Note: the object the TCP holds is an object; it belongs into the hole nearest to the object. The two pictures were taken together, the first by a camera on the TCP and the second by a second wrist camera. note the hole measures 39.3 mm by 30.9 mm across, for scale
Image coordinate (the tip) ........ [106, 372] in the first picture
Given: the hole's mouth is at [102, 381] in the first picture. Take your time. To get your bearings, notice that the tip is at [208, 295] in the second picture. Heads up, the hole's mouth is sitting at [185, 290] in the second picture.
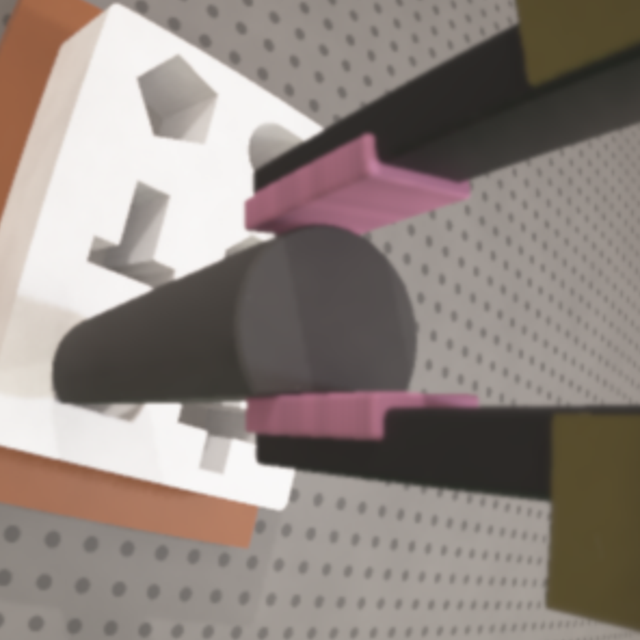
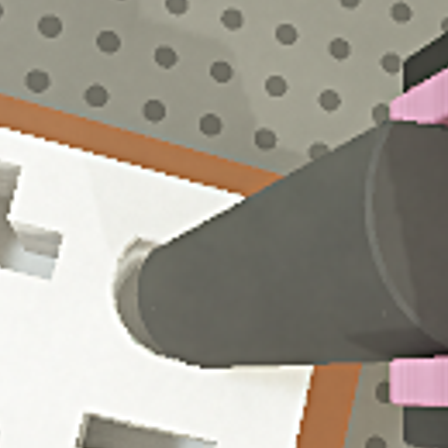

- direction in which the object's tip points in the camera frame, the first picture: [-0.39, 0.00, 0.92]
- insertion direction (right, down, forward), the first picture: [-0.56, -0.07, 0.82]
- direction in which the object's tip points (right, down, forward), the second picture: [-0.39, 0.00, 0.92]
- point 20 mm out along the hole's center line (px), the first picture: [130, 383]
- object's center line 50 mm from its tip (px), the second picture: [274, 277]
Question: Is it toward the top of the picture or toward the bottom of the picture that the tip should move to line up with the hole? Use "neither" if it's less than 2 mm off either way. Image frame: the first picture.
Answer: down
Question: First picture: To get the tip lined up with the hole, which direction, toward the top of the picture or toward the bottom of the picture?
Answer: down
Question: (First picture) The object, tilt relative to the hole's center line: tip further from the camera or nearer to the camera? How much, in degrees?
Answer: further, 12°
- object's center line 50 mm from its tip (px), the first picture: [159, 362]
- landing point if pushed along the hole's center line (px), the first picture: [89, 371]
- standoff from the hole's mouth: 13 mm
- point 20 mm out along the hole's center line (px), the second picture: [190, 277]
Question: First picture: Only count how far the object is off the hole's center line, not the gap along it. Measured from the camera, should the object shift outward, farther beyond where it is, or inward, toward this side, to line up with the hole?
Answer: Outward
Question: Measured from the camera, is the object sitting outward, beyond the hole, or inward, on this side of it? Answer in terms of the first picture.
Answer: Inward
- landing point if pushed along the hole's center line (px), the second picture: [204, 303]
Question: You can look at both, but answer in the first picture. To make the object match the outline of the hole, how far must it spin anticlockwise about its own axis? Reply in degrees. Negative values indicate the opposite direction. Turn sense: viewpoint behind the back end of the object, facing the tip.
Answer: -14
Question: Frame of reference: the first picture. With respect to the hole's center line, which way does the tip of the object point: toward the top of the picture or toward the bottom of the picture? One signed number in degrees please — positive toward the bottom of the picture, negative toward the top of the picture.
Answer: 4
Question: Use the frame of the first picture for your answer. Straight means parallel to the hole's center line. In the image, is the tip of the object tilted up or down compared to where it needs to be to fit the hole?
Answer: down
